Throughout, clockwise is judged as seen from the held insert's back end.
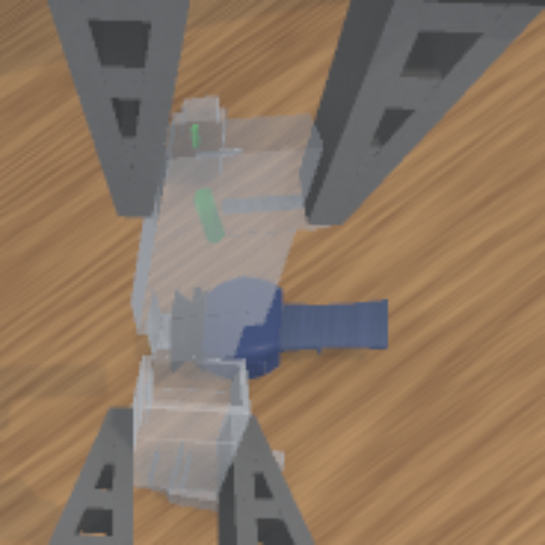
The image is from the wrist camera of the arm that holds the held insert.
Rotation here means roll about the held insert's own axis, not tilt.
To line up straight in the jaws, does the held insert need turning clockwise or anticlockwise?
clockwise
